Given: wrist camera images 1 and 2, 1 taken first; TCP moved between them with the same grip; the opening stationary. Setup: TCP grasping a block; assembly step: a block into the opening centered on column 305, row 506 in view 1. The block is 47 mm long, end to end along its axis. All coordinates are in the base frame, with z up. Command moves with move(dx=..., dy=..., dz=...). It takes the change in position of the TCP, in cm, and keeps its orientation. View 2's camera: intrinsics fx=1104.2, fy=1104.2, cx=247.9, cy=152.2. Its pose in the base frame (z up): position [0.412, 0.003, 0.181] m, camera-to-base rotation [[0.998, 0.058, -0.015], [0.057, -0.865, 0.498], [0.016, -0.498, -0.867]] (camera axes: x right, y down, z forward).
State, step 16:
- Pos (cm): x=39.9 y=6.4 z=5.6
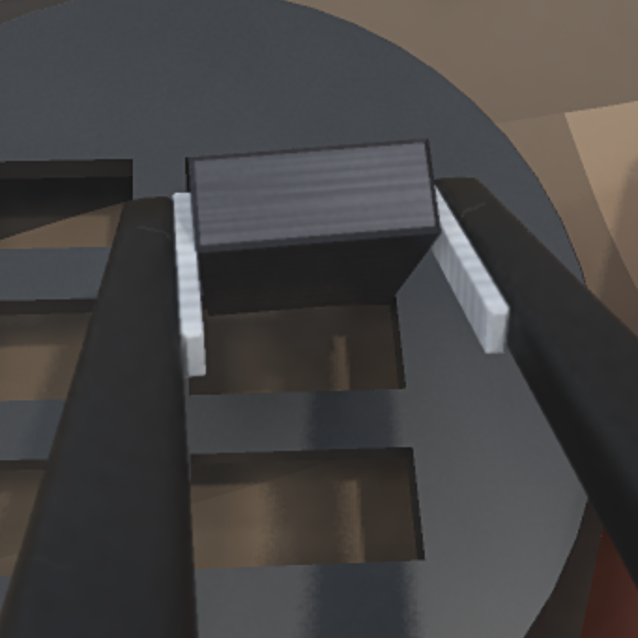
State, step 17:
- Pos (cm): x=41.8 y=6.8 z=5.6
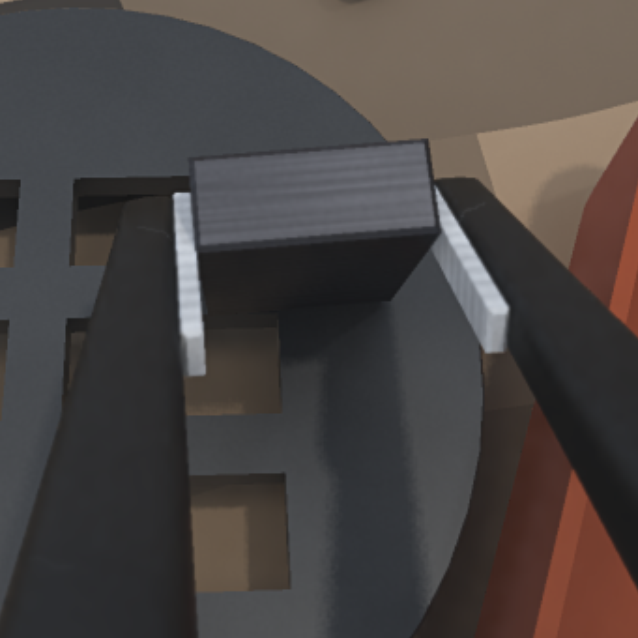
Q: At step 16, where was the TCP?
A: x=39.9 y=6.4 z=5.6
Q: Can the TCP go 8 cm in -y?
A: move(dx=0.0, dy=-8.0, dz=0.0)
